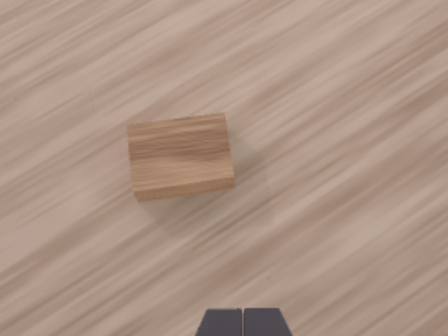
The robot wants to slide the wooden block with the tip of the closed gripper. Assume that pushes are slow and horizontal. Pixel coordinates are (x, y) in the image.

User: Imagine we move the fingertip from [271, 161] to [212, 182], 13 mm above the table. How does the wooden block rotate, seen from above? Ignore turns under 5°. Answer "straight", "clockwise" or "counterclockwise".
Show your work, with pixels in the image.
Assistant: In the image, it goes mostly left.
The center of mass is at [181, 157].
The push's line passes below the center of mass.
Pushing left, below the center of mass, turns it clockwise.
Answer: clockwise
